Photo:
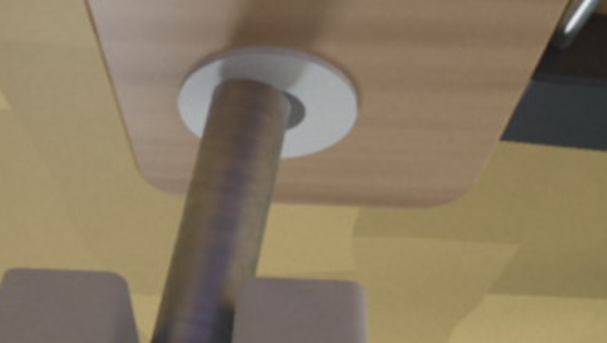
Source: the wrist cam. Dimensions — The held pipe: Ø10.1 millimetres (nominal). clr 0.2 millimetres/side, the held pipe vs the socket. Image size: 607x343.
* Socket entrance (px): [267, 111]
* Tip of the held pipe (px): [251, 102]
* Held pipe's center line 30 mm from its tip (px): [200, 325]
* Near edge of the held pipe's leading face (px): [252, 79]
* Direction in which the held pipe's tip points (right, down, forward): [0.19, -0.93, 0.33]
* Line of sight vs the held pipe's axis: 58°
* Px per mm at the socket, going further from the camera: 4.3
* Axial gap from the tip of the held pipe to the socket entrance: 2.6 mm
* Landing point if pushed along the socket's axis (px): [252, 85]
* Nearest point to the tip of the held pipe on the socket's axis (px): [266, 127]
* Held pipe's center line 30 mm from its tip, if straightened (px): [236, 325]
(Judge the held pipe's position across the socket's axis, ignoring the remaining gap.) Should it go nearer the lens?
No
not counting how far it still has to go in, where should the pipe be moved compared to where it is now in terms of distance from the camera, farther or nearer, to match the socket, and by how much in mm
farther, 5.6 mm
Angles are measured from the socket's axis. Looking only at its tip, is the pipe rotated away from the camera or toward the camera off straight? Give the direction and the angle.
Toward the camera, 3°
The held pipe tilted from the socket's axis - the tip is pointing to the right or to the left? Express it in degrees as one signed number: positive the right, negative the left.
8
